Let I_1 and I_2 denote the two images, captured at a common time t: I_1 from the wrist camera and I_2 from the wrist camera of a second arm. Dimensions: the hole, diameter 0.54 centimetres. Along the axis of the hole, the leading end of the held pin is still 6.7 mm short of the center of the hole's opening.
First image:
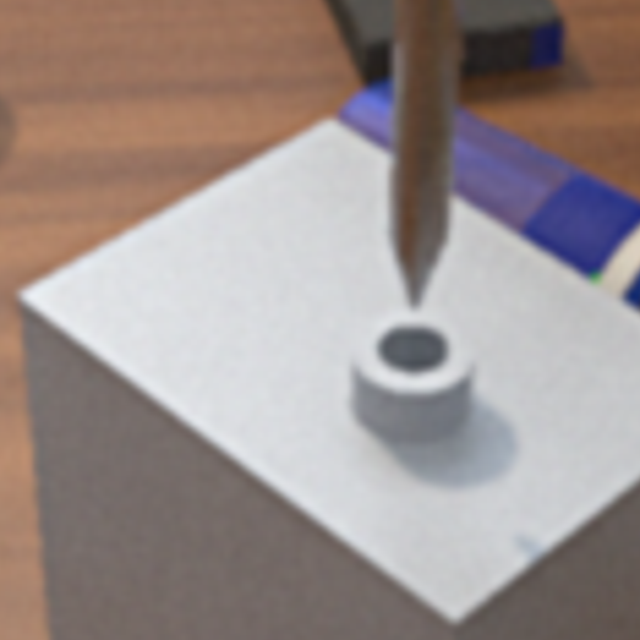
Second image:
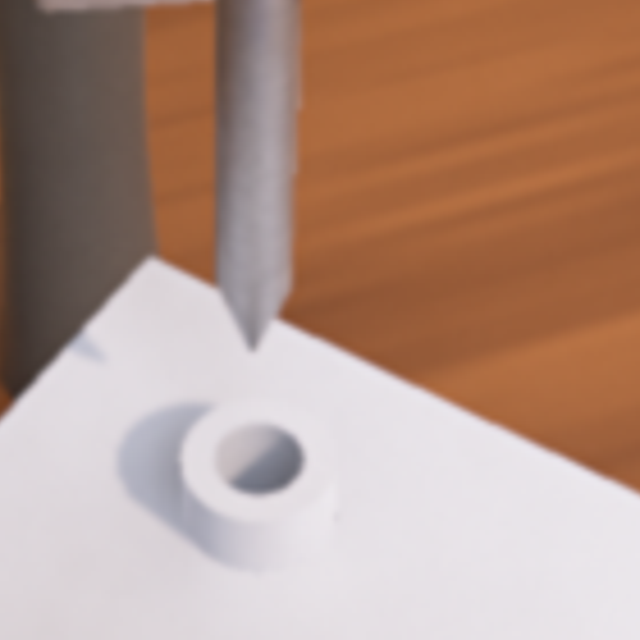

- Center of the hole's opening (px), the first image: x=413, y=348
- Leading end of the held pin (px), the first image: x=414, y=307
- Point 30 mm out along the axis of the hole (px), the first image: x=432, y=7
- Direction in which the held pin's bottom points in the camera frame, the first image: [-0.07, 0.80, 0.60]
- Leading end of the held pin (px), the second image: x=252, y=347
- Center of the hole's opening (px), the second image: x=259, y=458
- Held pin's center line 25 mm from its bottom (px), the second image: x=257, y=54
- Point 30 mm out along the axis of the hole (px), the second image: x=260, y=102
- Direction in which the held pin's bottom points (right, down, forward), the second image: [-0.02, 0.71, 0.70]
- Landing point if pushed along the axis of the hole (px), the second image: x=252, y=418
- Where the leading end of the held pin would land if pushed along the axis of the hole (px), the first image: x=410, y=377
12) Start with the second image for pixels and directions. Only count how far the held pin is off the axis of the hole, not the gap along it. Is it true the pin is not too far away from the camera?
No
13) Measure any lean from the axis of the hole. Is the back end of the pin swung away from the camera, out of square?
No
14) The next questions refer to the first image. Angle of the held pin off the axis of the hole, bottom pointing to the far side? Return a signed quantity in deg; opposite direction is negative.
-3
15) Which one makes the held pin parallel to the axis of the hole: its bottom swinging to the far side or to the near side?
Far side
